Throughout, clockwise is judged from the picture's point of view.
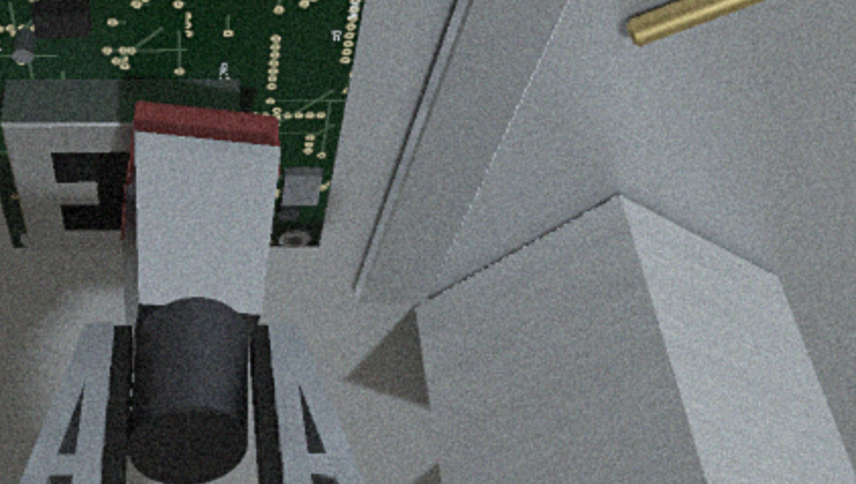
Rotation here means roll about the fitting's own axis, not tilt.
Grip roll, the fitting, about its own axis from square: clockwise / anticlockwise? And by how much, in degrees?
7 deg clockwise
